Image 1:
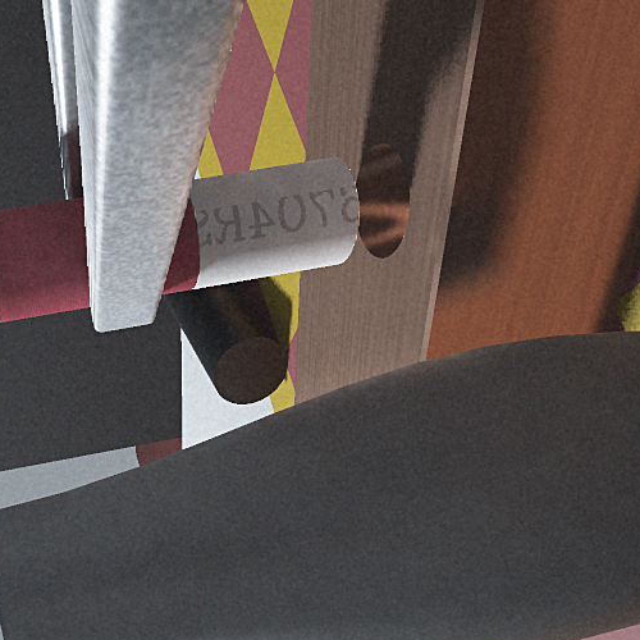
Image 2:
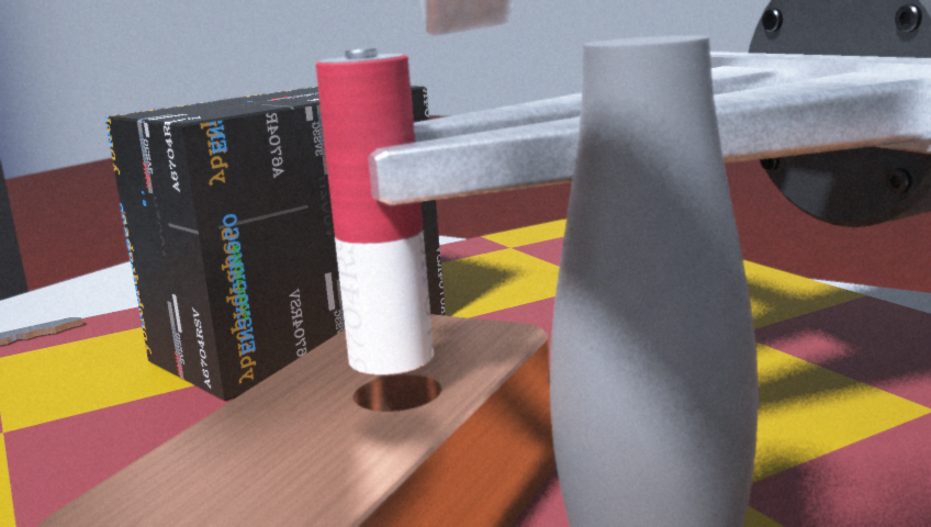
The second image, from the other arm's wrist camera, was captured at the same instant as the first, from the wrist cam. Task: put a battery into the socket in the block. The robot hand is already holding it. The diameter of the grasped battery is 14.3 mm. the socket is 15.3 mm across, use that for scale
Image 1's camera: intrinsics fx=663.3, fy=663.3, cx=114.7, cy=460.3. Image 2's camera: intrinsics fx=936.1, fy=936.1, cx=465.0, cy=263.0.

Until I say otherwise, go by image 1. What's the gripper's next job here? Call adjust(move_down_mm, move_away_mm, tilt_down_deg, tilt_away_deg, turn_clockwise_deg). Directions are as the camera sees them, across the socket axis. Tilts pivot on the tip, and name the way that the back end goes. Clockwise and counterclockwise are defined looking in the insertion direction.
adjust(-0.3, -0.4, 0, 0, 0)
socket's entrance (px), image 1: (380, 202)
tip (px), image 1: (337, 211)
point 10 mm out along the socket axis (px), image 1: (312, 213)
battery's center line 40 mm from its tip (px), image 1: (58, 258)
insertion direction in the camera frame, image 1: [0.98, -0.19, 0.08]
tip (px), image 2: (391, 359)
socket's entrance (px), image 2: (397, 392)
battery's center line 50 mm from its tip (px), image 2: (361, 57)
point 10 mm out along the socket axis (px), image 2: (392, 337)
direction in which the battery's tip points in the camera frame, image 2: [0.07, 0.96, 0.28]
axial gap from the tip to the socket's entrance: 6 mm
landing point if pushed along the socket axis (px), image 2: (395, 393)
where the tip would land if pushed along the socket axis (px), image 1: (378, 204)
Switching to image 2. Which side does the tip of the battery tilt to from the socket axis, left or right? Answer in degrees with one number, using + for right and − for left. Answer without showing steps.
0
